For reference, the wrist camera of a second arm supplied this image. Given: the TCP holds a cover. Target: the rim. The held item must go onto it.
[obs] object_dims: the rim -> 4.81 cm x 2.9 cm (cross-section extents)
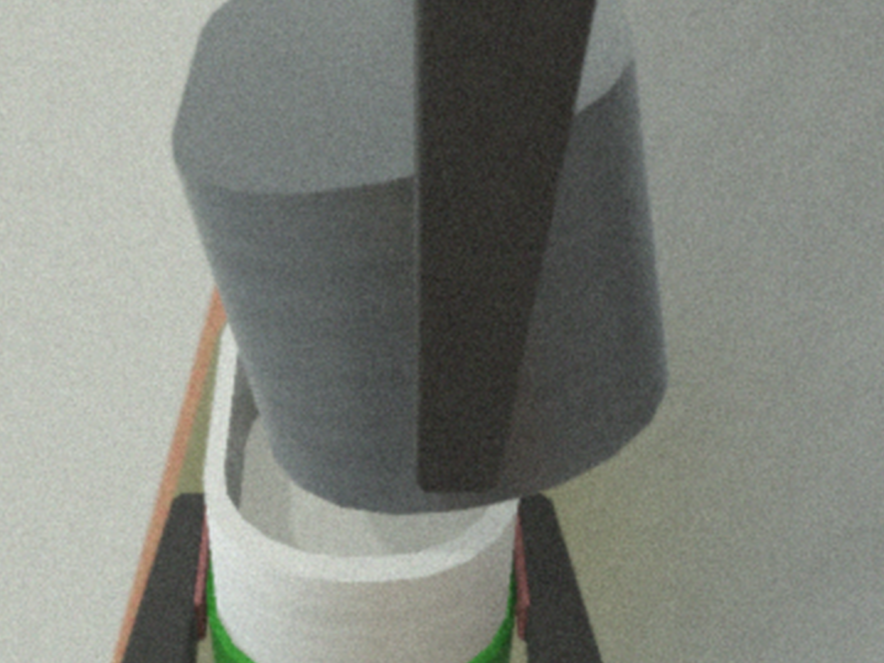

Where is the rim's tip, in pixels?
[361, 402]
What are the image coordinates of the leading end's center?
[457, 327]
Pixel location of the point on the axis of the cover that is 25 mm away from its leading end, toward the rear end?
[401, 69]
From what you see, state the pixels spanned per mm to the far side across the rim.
6.4
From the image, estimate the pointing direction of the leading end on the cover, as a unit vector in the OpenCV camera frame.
[0.23, 0.77, 0.60]
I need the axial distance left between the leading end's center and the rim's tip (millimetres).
9 mm
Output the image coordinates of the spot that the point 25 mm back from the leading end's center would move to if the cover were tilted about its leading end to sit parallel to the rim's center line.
[472, 71]
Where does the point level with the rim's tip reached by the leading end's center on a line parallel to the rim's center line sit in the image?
[453, 405]
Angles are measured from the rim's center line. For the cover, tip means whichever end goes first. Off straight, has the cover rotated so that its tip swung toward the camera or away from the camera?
Toward the camera
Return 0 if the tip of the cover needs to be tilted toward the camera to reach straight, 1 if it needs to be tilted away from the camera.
1
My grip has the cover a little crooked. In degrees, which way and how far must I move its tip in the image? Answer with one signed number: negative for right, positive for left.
13°
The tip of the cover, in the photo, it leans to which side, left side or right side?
right
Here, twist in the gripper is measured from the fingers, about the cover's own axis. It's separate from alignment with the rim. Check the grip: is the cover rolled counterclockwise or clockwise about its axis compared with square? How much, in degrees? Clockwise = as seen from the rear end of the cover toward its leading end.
counterclockwise, 2 deg
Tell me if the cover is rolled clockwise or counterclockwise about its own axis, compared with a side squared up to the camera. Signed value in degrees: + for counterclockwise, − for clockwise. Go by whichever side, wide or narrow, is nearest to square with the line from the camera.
-3
